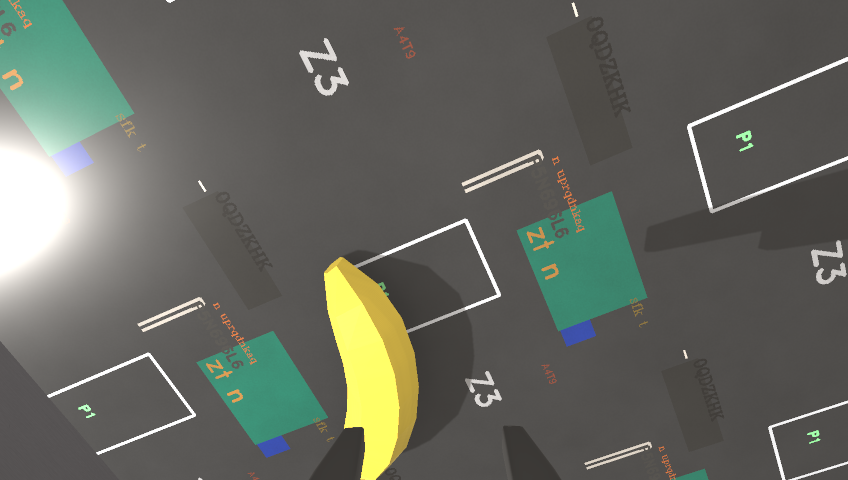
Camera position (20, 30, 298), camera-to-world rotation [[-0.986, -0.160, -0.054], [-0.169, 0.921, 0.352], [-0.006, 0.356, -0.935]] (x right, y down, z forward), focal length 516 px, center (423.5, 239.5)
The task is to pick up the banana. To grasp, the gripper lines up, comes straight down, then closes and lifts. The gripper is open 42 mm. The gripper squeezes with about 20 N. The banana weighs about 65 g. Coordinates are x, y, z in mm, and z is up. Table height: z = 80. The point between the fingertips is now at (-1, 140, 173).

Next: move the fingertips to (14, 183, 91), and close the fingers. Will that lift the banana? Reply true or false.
true
